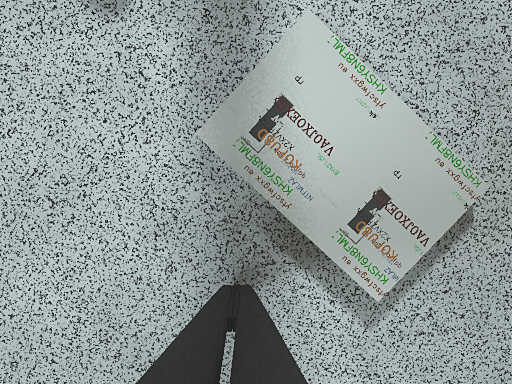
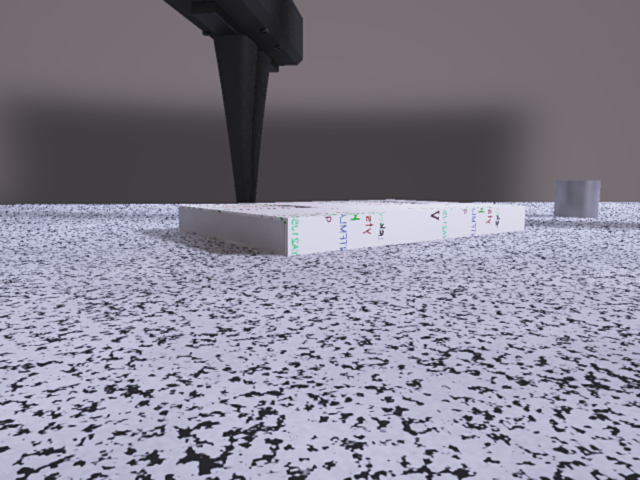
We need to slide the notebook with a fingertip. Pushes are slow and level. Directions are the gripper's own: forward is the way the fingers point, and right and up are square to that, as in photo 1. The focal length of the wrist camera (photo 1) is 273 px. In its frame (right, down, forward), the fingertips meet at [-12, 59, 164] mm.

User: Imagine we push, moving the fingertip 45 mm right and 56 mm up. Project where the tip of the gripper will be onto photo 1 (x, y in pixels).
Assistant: [310, 195]

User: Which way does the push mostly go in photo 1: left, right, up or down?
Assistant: up

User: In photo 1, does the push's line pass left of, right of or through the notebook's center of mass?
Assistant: Through it

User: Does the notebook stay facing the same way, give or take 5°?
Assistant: Yes

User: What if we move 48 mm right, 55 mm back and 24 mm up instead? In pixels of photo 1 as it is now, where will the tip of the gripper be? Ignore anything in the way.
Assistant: [348, 287]

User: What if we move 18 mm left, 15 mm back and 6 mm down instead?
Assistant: [203, 311]

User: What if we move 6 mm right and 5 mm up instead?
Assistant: [247, 281]
